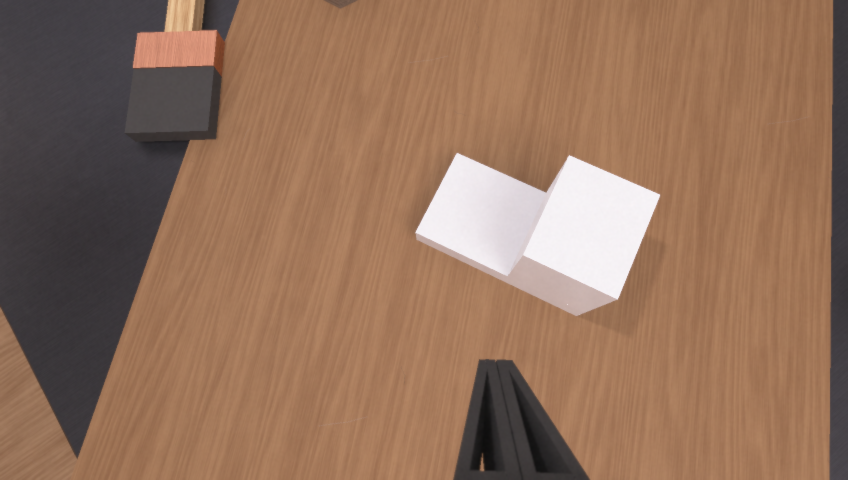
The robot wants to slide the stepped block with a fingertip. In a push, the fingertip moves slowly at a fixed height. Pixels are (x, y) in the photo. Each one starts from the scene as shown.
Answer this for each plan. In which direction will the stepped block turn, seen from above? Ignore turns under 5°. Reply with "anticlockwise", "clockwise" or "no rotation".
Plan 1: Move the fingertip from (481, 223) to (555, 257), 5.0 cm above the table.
anticlockwise
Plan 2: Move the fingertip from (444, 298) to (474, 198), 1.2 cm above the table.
clockwise
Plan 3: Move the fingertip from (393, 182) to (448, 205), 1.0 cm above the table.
no rotation
